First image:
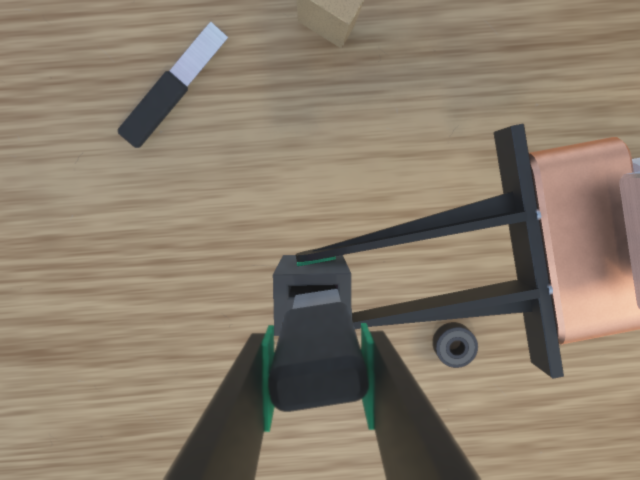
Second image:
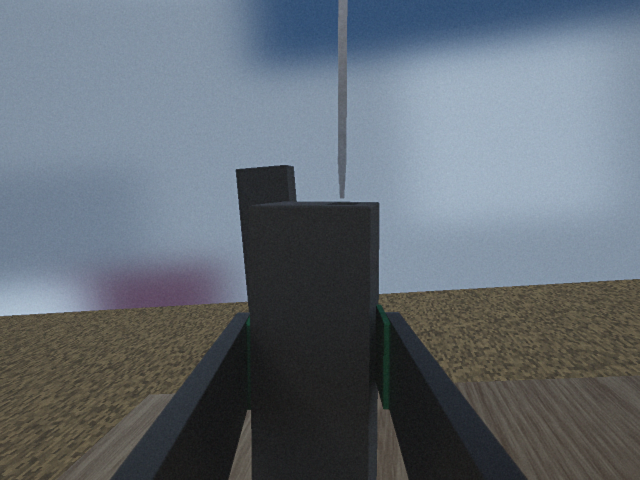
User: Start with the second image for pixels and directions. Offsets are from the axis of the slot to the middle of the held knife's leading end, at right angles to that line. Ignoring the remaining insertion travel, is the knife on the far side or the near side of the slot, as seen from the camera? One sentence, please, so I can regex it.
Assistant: It is on the near side.

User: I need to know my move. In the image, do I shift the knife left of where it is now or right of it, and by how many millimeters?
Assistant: Right of it, 0.6 mm

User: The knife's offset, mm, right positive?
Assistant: -0.6 mm
